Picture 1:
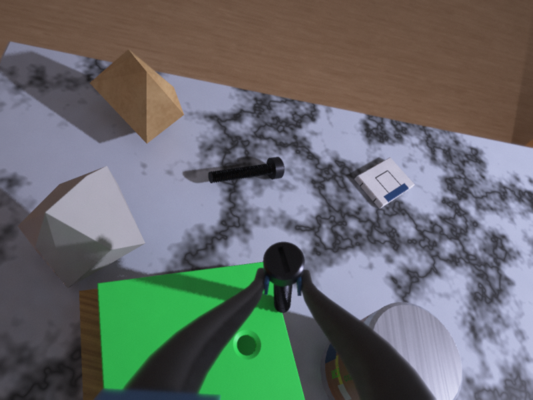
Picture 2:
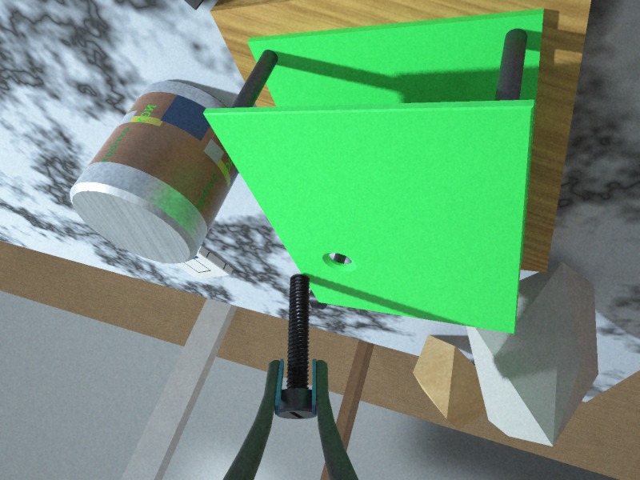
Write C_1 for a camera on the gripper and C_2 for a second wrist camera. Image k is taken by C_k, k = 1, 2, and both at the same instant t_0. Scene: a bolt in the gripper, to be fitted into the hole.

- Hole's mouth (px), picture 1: [247, 344]
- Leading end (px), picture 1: [282, 304]
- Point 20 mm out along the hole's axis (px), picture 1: [259, 333]
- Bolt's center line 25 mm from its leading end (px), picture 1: [282, 285]
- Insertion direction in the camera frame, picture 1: [-0.28, 0.51, 0.81]
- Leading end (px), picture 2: [299, 278]
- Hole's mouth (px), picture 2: [339, 262]
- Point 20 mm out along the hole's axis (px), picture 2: [322, 312]
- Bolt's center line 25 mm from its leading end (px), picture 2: [298, 339]
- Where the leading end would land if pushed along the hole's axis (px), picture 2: [300, 275]
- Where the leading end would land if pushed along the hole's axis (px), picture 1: [281, 305]

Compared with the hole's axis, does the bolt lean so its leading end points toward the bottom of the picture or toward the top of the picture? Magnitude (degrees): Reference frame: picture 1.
0°

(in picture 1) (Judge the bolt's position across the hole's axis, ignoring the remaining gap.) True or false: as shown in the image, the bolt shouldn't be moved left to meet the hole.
False

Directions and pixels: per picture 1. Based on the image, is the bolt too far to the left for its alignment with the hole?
No

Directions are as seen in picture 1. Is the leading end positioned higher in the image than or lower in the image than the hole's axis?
Higher

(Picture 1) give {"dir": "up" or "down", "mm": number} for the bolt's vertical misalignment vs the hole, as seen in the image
{"dir": "up", "mm": 18.5}

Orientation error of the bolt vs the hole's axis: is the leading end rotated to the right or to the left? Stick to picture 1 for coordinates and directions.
Right

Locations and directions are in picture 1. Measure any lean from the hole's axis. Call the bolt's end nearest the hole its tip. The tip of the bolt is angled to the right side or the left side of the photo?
It is angled to the right side.
